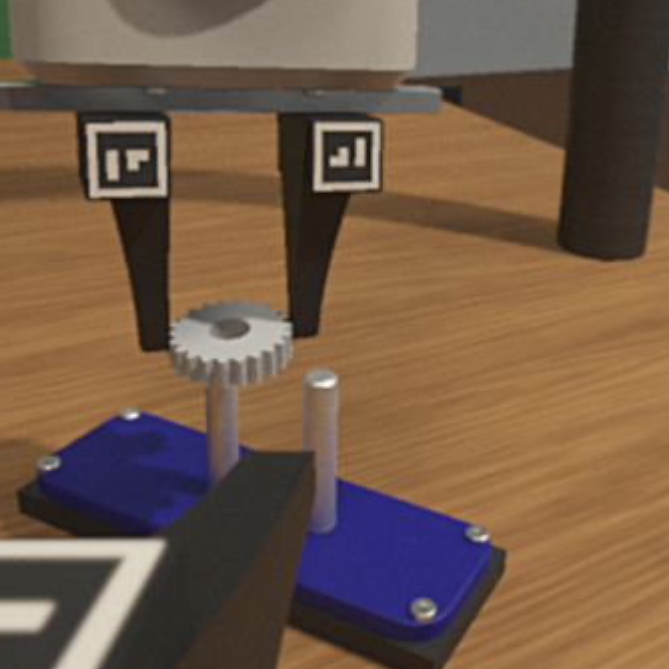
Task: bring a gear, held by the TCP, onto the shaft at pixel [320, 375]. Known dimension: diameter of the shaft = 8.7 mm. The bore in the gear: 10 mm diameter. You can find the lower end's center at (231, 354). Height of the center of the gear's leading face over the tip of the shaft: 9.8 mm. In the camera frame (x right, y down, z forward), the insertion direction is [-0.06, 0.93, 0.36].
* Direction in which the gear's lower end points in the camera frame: [-0.06, 0.89, 0.45]
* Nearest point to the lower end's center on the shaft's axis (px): (320, 342)
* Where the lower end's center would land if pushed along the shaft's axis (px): (232, 389)
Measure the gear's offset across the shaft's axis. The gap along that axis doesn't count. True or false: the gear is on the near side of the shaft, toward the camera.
True
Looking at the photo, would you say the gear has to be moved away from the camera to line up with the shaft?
Yes
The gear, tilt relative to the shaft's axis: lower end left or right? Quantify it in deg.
Right, 1°
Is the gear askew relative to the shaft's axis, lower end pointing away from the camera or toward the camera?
Away
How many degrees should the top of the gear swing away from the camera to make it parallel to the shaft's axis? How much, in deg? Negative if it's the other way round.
5
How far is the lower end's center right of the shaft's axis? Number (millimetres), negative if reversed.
-22.0
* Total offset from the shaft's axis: 22.6 mm
